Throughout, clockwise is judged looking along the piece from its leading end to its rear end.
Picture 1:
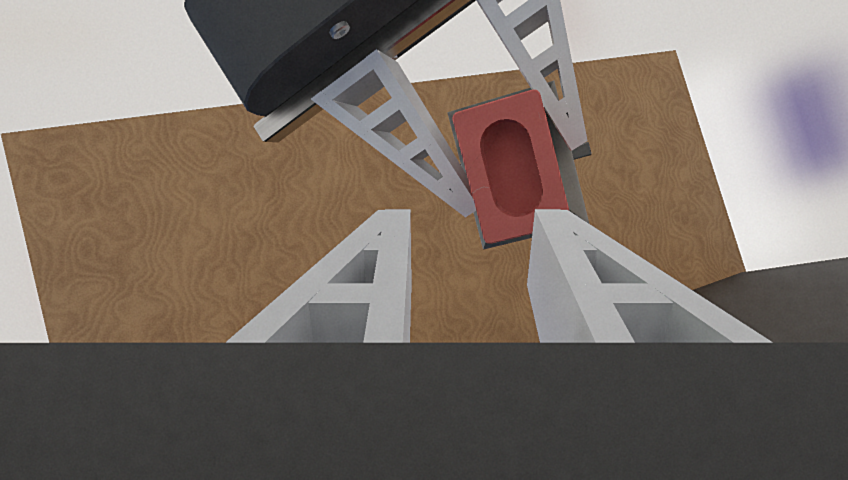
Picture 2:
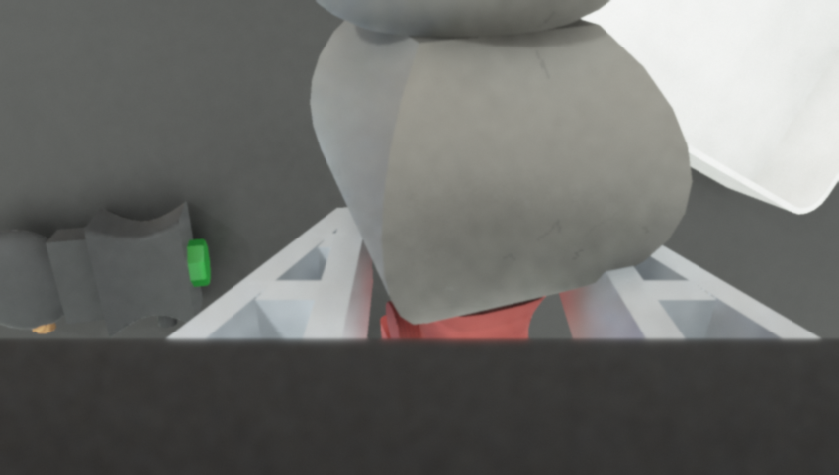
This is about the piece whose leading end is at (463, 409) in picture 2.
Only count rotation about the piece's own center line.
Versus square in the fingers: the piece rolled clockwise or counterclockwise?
clockwise
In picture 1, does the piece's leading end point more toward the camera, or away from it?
toward
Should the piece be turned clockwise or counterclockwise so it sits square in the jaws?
counterclockwise
